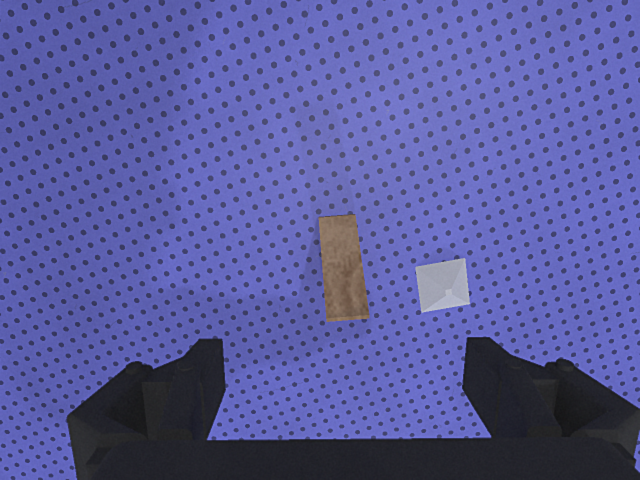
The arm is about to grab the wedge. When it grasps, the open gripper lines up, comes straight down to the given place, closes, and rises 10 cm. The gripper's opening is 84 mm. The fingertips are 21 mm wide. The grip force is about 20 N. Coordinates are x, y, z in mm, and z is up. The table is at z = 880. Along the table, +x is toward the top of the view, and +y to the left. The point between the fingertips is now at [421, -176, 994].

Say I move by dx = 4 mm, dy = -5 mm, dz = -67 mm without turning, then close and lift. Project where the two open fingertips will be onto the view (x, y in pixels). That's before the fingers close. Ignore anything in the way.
[263, 286] and [428, 285]

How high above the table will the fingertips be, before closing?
47 mm

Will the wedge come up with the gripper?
No

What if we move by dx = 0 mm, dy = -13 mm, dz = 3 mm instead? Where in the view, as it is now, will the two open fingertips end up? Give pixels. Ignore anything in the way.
[261, 370] and [505, 368]

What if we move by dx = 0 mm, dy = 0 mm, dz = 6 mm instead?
[220, 374] and [470, 372]
